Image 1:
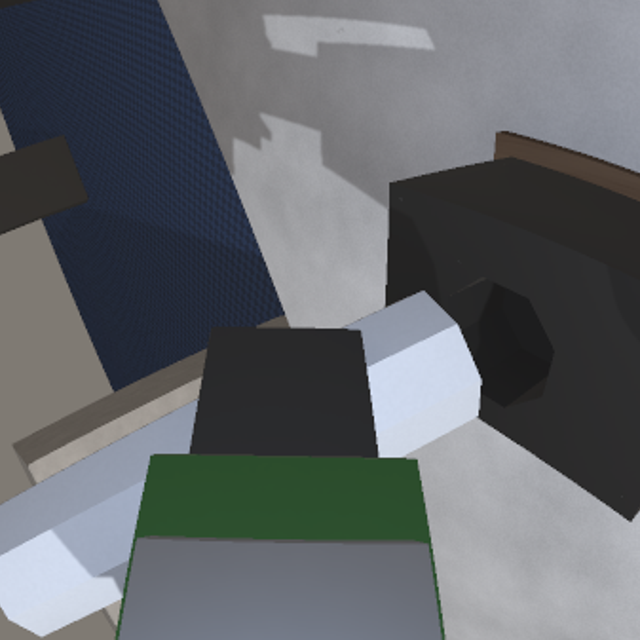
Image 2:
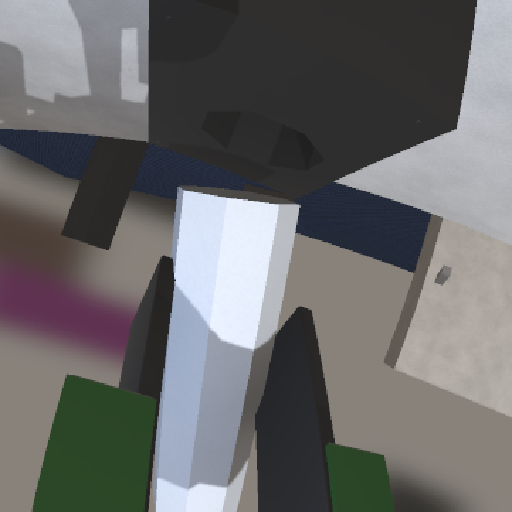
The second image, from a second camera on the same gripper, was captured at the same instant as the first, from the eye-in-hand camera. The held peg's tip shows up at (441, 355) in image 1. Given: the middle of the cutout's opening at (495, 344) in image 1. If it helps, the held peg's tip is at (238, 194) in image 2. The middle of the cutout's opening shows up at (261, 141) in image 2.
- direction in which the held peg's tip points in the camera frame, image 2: [0.12, -0.89, -0.44]
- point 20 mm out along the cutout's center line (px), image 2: (227, 232)
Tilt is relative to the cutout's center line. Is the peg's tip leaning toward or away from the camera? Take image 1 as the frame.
It's leaning toward the camera.
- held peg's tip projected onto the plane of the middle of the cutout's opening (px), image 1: (477, 334)
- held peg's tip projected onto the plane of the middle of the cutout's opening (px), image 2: (255, 147)
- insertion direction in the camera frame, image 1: [0.79, -0.46, 0.40]
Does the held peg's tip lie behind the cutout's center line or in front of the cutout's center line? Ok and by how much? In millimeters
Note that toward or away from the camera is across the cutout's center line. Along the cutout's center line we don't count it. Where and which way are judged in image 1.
2.7 mm behind
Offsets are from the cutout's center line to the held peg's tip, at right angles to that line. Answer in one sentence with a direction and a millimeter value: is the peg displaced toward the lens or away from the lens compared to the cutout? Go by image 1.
It is displaced 2.7 mm away from the lens.
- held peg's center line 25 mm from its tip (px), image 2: (222, 307)
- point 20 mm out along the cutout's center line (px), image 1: (426, 385)
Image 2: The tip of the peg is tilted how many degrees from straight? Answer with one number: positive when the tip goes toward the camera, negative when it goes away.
+18°
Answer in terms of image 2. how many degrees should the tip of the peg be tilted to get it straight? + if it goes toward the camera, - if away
-18°
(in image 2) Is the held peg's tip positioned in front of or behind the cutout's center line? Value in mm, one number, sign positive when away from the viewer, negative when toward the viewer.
4.2
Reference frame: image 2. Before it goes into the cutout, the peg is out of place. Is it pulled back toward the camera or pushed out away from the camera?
Pushed out
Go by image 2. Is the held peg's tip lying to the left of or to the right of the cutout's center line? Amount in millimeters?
0.7 mm left
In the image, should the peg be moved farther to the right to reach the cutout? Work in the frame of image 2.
Yes
